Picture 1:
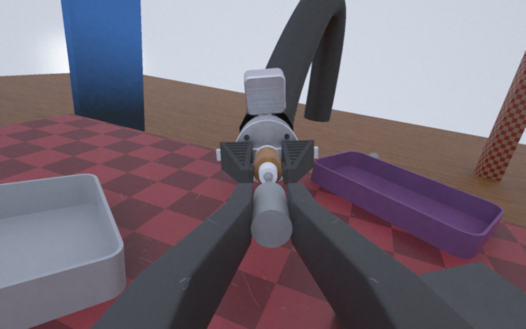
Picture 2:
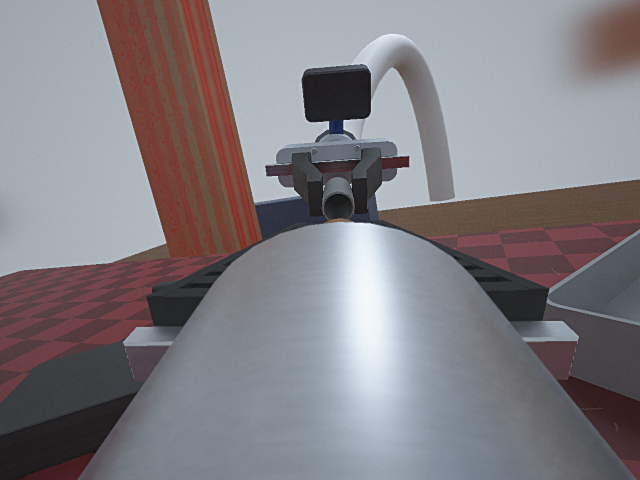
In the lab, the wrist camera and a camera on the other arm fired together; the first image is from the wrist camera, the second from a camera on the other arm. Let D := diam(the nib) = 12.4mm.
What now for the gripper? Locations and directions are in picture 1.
It's lined up and straight, so push it straight on.
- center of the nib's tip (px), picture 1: (268, 180)
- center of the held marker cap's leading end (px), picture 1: (269, 196)
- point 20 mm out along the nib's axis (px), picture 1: (268, 191)
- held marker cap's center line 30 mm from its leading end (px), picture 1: (271, 222)
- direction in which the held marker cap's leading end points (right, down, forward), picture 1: [0.00, -0.24, 0.97]
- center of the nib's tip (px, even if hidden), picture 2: (339, 226)
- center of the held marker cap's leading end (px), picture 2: (338, 208)
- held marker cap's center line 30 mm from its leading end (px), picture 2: (337, 193)
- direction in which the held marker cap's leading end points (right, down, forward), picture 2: [-0.04, 0.36, -0.93]
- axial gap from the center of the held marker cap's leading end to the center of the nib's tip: 27 mm
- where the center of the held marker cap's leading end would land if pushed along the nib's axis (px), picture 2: (338, 226)
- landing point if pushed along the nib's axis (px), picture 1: (268, 180)
